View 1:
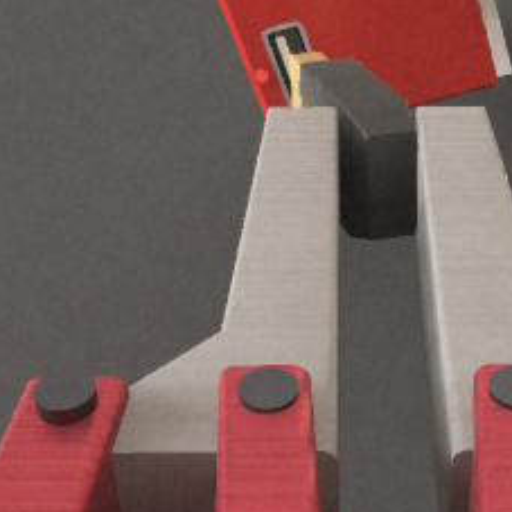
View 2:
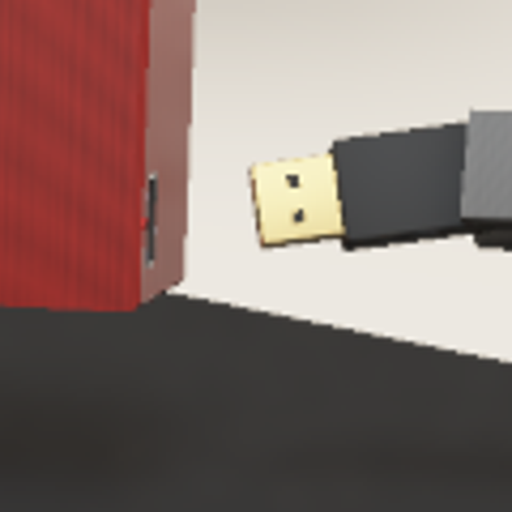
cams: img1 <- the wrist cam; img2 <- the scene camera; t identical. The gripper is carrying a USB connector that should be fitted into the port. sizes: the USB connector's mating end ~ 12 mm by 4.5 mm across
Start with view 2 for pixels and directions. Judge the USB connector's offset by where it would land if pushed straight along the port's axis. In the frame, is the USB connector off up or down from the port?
up

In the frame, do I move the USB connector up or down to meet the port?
down

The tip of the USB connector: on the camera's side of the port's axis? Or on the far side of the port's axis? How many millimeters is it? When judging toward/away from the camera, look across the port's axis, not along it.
Far side, 3 mm

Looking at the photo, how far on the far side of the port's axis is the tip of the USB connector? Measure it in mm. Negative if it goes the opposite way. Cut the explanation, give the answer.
+3

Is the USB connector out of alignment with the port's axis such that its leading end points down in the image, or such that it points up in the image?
Down

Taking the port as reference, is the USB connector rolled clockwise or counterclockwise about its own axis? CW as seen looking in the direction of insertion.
Clockwise

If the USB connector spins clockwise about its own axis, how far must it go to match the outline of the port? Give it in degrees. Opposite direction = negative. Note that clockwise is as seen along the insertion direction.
-17

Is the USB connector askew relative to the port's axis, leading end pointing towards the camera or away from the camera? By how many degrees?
Towards, 18°
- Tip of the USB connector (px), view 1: (307, 95)
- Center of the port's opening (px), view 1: (295, 65)
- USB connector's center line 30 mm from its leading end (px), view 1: (368, 160)
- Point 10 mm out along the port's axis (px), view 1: (293, 98)
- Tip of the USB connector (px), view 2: (255, 207)
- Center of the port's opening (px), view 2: (151, 220)
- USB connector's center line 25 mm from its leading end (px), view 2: (425, 184)
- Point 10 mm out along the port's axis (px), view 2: (218, 223)
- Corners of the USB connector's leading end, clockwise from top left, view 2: (251, 164), (262, 244), (259, 250), (247, 171)
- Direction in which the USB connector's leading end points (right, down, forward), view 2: [-0.99, 0.13, 0.03]
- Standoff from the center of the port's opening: 15 mm
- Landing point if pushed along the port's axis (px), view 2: (156, 203)
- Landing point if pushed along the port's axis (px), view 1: (310, 47)
